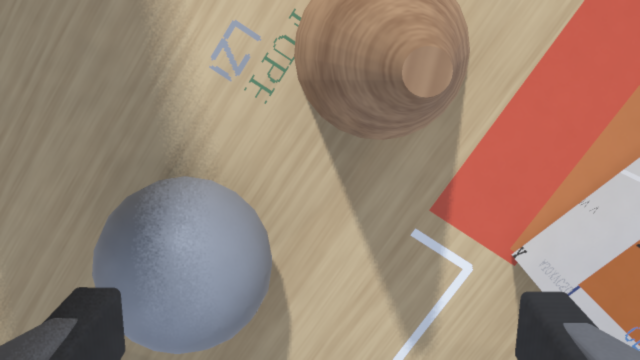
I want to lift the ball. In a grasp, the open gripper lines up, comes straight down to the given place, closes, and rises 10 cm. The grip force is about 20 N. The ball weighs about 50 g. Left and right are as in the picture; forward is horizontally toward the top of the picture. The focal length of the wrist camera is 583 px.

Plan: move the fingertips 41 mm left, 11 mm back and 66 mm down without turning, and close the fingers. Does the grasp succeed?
Yes
